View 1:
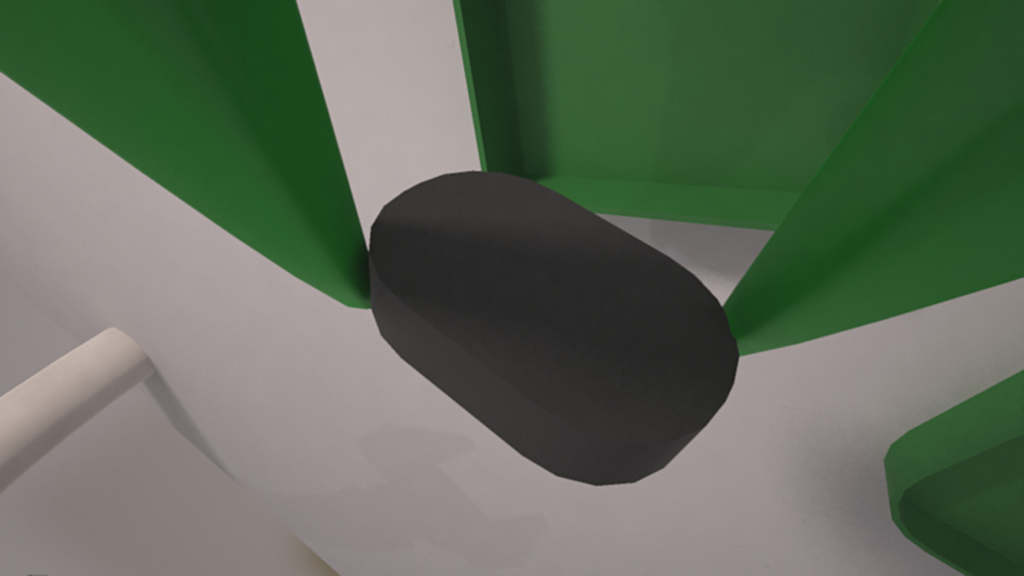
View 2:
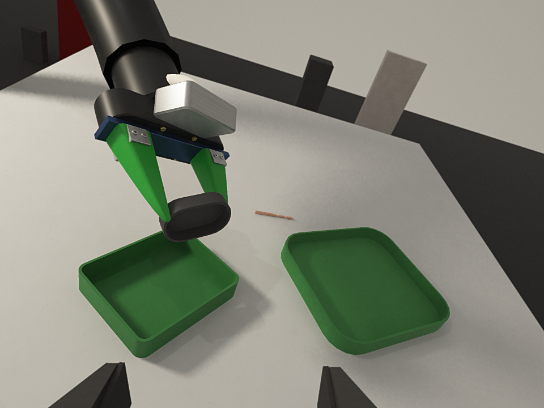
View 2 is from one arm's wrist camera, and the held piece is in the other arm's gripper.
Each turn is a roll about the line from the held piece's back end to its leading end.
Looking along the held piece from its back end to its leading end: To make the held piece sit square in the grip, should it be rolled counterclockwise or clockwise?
Counterclockwise

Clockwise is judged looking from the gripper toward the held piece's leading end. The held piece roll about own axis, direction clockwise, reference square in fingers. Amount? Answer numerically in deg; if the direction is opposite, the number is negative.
+30.0
